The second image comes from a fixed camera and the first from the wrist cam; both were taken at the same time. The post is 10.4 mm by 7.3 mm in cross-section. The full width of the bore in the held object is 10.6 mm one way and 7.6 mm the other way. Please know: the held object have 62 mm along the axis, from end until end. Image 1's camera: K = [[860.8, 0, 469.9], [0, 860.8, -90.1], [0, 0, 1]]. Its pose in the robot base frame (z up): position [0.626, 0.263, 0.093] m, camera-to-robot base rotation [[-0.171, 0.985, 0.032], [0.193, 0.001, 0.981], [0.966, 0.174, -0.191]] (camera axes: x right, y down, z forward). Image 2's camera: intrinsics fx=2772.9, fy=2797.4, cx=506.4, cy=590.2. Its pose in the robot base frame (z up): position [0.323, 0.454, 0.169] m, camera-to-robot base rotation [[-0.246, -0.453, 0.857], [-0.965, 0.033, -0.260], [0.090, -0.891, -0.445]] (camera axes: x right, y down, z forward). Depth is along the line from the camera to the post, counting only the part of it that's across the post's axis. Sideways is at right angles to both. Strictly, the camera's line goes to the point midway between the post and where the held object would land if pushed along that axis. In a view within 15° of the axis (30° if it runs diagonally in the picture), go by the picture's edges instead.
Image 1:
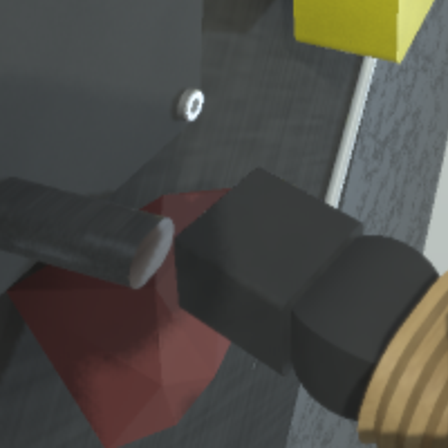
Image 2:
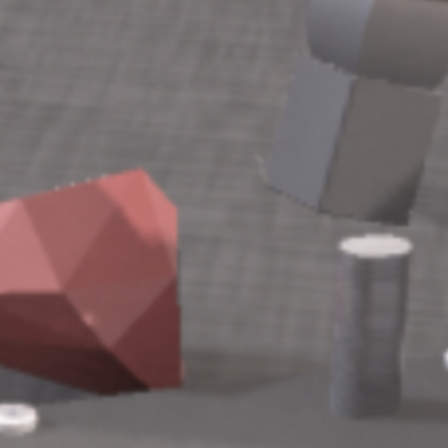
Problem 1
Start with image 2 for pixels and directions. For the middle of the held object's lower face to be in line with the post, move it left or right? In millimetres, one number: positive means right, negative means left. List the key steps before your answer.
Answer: Leading end at (335, 206), post at (376, 245)
Gap along the axis ≈ 6.3 mm
Pushed straight on, it lands at (332, 249)
Its miss has a component of 43.1 px left
Scale that way ≈ 7.17 px/mm
Offset = 43.1 / 7.17 = 6.0 mm
Answer: 6.0
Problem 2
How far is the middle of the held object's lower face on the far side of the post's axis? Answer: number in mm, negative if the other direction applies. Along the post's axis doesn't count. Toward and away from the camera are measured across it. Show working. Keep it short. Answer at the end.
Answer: Image 2: leading end at (335, 206), post at (376, 245)
Image 1: leading end at (219, 234), post at (152, 252)
Let g be the gap along the axis, d the offset away from image 2's camera, and s the offset to the right in image 2
s ≈ -6.0 mm
In image 2 it looks 4.9 mm out along the axis: 0.94 g + 0.34 d = 4.9
In image 1 it looks -4.5 mm across the axis (down is positive): 0.96 d + 0.26 s = -4.5
Solving: g = 6.3 mm, d = -3.1 mm
Answer: -3.1
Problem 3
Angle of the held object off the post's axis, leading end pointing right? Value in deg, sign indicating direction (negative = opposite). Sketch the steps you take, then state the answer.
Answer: Leading end at (335, 206)
20 mm back along its center line: (374, 64)
If it were straight, that would be at (344, 64)
The difference has a component of 29.6 px right
At about 7.39 px/mm, that's 29.6 / 7.39 = 4.0 mm
Its tail end leans asin(4.0 / 20) = 12° that way, so its leading end points left
Answer: -12
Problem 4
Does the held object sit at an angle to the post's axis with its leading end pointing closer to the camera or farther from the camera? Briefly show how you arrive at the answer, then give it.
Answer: If it were straight, the held object would be seen about 71° from end-on
It's seen about 82° from end-on
Its tail end leans 82 - 71 = 11° farther from the camera, so its leading end points closer to the camera
Answer: Closer
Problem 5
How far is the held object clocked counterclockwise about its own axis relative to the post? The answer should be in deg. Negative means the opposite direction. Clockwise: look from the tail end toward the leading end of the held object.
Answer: 10
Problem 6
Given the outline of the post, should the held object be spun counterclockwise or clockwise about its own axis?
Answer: Clockwise
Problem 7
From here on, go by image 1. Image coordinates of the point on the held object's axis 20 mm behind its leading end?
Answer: (332, 302)
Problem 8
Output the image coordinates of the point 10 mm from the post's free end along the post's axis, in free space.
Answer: (219, 271)
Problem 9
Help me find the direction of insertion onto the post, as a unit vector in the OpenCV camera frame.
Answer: [-0.97, -0.17, 0.19]
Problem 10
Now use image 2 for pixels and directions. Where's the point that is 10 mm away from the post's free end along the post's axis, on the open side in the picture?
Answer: (381, 176)
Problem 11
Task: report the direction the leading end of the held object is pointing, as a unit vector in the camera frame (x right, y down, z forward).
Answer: [-0.28, 0.92, 0.26]
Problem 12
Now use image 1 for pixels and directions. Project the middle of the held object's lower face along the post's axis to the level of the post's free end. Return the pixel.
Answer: (179, 223)
